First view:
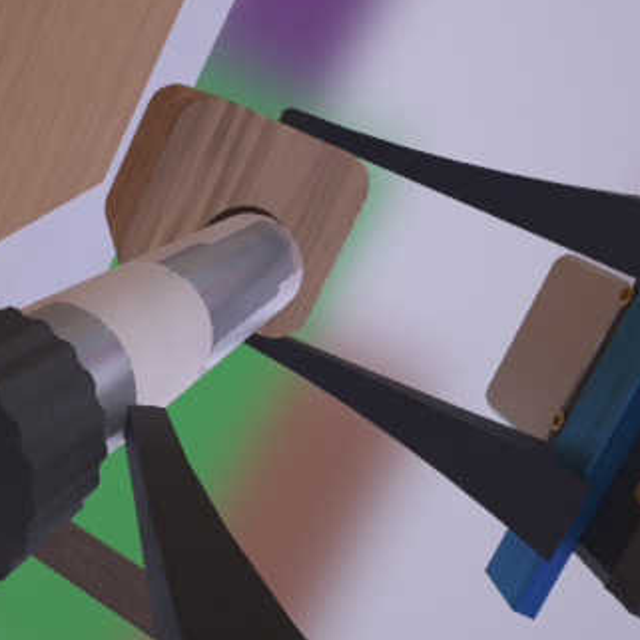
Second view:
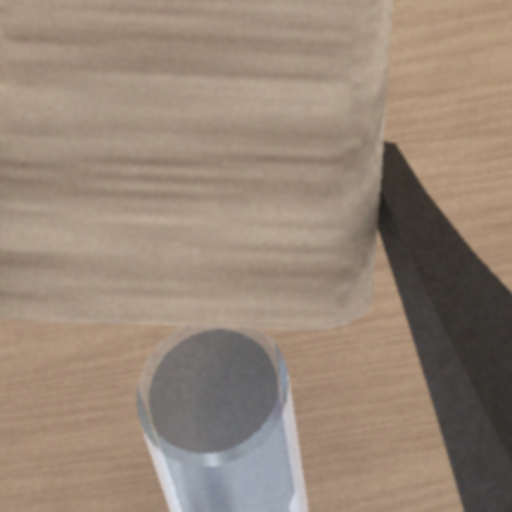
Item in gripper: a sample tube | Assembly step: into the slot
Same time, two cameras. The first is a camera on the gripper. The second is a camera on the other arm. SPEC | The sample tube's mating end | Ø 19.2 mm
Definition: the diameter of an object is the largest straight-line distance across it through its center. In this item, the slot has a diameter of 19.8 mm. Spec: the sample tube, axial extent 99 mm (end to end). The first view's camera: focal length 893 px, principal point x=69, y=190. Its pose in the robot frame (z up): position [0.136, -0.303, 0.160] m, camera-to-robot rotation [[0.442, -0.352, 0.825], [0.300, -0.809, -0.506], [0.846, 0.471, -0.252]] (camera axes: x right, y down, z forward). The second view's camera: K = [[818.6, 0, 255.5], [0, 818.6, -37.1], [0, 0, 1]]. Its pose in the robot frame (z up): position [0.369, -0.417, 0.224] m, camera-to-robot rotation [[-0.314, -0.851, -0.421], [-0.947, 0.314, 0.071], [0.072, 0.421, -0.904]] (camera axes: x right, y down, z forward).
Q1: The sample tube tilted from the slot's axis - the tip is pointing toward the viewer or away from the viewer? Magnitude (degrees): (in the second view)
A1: toward, 28°

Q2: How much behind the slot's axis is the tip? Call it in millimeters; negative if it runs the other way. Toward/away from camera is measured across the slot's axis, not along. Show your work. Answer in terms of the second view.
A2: The second view: tip at x=211, y=381, slot at x=229, y=246
The first view: tip at x=253, y=263, slot at x=243, y=252
Let g be the gap along the axis, d the offset away from the second view's camera, and s the offset to the right in the second view
s ≈ -1.3 mm
In the second view it looks 15.9 mm out along the axis: 0.91 g - 0.41 d = 15.9
In the first view it looks 2.7 mm out along the axis: 0.31 g - 0.86 d + 0.41 s = 2.7
Solving: g = 18.8 mm, d = 3.0 mm
=> 3.0

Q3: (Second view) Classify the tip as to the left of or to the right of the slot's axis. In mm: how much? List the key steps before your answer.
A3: Tip at x=211, y=381, slot at x=229, y=246
Gap along the axis ≈ 18.7 mm
Pushed straight in, it lands at x=218, y=236
Its miss has a component of 11.0 px to the left
Scale that way ≈ 8.27 px/mm
Offset = 11.0 / 8.27 = 1.3 mm
=> left, 1.3 mm
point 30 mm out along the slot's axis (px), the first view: x=279, y=292
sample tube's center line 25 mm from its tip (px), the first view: x=206, y=292
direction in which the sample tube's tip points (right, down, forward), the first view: [0.48, -0.12, 0.87]
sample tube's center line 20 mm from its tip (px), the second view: x=230, y=461
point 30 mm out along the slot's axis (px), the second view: x=216, y=484
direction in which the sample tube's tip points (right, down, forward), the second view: [-0.10, -0.83, -0.54]
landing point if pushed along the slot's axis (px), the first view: x=233, y=241
